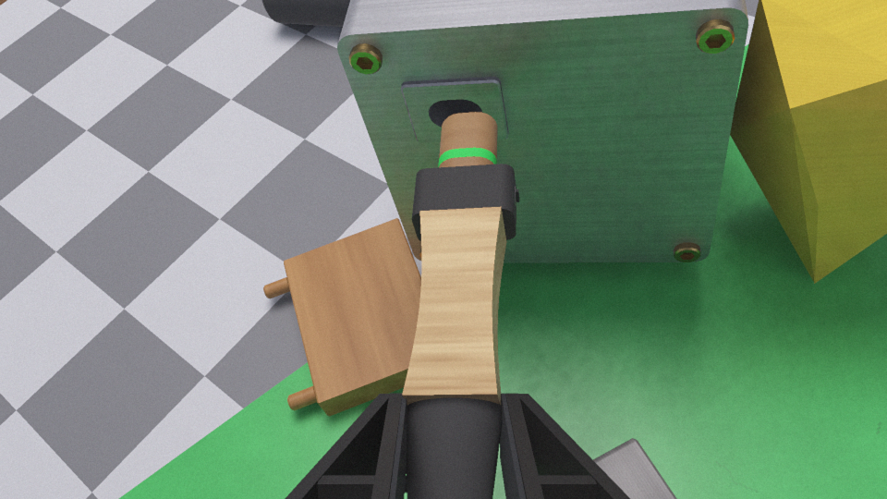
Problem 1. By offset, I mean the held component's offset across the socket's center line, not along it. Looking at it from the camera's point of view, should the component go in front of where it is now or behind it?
behind
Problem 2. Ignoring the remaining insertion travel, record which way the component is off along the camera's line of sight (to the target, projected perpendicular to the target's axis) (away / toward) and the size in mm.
Toward, 7 mm
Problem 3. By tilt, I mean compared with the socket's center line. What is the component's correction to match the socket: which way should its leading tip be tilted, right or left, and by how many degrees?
Right, 3 degrees
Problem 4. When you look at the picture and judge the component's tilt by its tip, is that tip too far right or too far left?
The tip is too far left.
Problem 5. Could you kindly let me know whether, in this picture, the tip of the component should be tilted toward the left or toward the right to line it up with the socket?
The tip should be tilted toward the right.
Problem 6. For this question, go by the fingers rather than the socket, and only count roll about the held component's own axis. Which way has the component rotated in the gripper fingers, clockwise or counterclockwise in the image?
Counterclockwise
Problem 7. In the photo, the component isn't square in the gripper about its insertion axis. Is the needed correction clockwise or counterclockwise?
Clockwise
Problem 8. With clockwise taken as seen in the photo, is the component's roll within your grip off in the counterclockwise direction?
Yes
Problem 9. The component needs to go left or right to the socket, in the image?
Left
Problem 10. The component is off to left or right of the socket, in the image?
Right
